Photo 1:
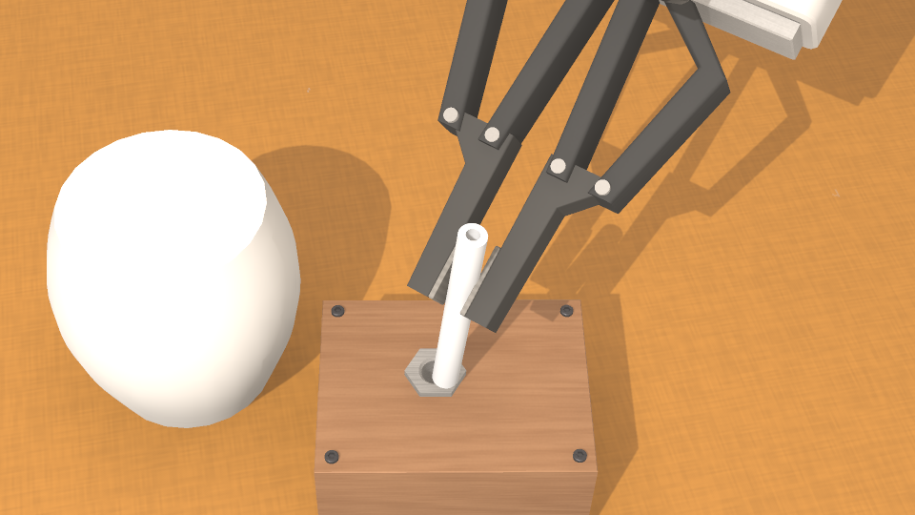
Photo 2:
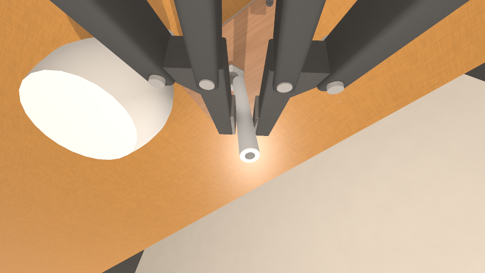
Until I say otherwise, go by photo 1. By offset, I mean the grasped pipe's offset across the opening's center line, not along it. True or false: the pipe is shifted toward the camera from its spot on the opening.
True
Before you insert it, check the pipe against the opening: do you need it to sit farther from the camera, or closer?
Farther
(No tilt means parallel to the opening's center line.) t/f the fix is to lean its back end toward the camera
false
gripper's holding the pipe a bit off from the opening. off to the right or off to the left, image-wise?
to the right
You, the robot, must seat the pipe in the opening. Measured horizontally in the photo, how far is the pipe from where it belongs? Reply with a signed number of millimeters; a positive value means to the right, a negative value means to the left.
+3.4 mm
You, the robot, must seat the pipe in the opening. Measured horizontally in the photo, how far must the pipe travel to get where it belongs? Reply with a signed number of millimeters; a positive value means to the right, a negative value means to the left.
-3.4 mm
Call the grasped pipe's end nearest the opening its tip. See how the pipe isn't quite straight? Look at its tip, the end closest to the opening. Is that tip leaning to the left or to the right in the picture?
Left
